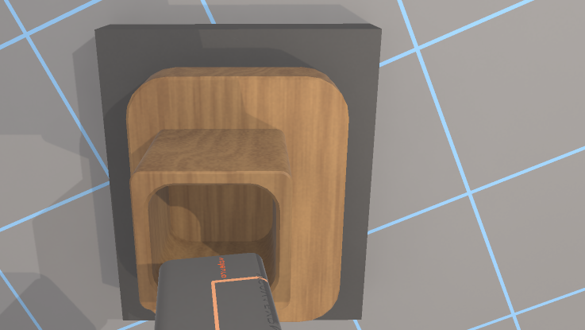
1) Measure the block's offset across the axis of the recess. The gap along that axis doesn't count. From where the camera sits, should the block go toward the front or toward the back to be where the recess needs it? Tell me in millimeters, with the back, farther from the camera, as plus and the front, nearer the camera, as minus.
-6.1 mm
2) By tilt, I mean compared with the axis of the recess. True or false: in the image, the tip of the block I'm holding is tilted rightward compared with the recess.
False
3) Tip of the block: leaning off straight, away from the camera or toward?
Away
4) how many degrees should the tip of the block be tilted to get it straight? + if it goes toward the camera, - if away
+2°
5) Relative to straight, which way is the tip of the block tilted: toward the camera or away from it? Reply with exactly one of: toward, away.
away
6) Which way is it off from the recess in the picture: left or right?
Right
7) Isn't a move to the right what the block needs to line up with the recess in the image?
No
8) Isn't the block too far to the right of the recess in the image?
Yes
